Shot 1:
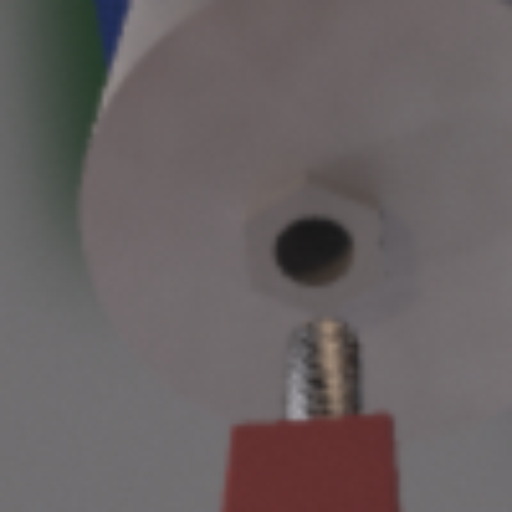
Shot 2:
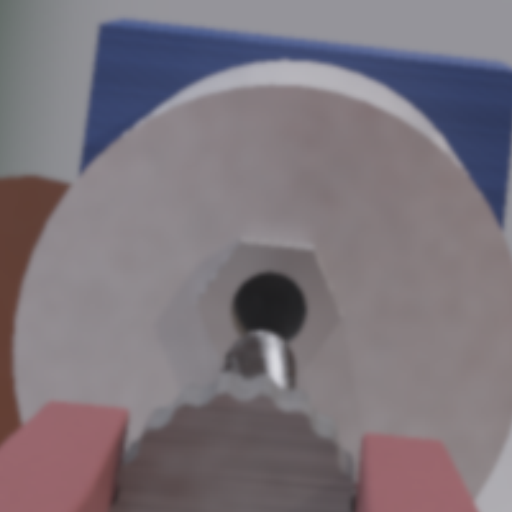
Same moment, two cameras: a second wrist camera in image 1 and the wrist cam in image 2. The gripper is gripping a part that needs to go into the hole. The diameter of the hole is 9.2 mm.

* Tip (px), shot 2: [259, 368]
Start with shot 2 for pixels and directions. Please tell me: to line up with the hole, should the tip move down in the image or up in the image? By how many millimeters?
Up, 1 mm
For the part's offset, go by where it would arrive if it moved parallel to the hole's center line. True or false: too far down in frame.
True
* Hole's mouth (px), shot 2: [268, 310]
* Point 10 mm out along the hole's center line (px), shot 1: [313, 298]
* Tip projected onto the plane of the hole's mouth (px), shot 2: [268, 320]
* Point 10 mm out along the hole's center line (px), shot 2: [264, 332]
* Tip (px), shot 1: [323, 348]
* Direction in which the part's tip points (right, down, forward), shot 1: [0.01, -0.50, 0.87]
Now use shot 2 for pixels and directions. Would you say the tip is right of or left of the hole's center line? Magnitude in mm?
0 mm
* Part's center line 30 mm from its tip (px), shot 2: [241, 472]
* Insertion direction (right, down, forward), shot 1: [0.01, -0.50, 0.86]
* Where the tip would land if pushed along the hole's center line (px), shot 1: [324, 250]
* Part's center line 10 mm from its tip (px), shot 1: [323, 405]
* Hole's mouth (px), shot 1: [314, 251]
